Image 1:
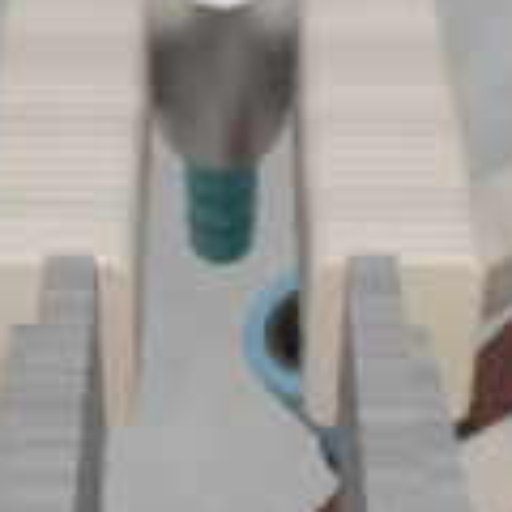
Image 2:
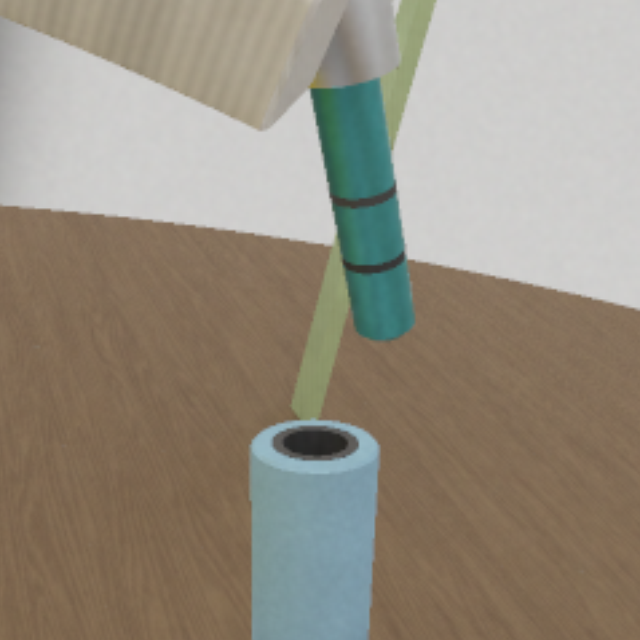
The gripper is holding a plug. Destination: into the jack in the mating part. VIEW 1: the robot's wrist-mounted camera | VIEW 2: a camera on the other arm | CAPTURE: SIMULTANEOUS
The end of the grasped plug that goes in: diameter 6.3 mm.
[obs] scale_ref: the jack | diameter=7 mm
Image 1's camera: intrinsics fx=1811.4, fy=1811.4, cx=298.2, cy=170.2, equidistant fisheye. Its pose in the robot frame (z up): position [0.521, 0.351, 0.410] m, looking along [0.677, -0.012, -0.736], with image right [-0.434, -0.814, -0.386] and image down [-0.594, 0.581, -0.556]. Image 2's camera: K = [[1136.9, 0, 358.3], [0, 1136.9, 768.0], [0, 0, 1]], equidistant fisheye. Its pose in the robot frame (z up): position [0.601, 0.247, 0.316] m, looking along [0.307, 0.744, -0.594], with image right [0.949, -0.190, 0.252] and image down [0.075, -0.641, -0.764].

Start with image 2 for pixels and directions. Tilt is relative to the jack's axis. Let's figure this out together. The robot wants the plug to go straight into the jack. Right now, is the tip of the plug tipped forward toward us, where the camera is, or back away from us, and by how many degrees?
Back away from us, 16 degrees.
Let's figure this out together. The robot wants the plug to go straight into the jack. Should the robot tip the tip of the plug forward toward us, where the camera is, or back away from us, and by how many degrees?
Forward toward us, 16 degrees.
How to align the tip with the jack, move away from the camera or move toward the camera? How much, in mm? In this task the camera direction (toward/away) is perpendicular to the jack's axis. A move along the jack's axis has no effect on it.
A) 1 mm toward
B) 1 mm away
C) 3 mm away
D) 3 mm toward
D
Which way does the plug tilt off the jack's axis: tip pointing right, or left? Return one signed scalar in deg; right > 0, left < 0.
+11
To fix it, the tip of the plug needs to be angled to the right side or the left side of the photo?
It needs to be angled to the left side.
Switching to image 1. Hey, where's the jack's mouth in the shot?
[309, 329]
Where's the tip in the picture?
[221, 235]
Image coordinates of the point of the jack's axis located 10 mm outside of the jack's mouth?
[279, 292]
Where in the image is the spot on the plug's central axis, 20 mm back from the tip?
[221, 155]
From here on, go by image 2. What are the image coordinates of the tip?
[385, 329]
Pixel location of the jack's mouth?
[315, 442]
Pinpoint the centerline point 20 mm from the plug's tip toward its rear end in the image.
[358, 160]
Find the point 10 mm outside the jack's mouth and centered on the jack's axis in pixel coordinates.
[317, 355]
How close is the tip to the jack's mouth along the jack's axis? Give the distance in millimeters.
12 mm
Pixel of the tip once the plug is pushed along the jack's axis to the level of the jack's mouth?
[379, 435]
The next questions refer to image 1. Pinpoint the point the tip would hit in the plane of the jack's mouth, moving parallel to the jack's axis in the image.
[260, 283]
